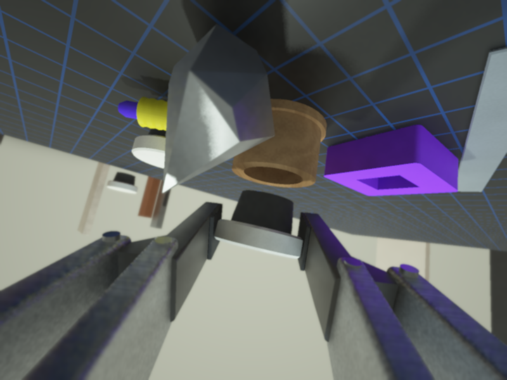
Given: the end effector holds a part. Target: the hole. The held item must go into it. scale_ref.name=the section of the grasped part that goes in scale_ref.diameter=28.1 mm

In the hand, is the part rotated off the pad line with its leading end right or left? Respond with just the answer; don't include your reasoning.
right
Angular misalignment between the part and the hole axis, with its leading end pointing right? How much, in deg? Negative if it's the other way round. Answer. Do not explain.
4
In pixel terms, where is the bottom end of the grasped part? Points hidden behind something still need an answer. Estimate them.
(267, 197)
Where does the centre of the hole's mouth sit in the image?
(272, 176)
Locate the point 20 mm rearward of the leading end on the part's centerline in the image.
(258, 240)
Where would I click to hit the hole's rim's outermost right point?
(302, 181)
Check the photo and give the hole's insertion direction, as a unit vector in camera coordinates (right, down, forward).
[0.17, -0.97, 0.19]
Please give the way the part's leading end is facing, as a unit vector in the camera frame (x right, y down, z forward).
[0.23, -0.96, 0.19]
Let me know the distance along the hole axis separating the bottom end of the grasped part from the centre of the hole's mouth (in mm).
11.3 mm
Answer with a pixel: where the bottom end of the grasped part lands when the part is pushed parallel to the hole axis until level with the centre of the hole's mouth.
(271, 174)
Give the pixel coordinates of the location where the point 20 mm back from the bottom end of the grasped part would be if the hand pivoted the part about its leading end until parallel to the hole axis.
(260, 240)
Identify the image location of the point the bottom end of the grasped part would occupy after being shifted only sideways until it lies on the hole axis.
(269, 198)
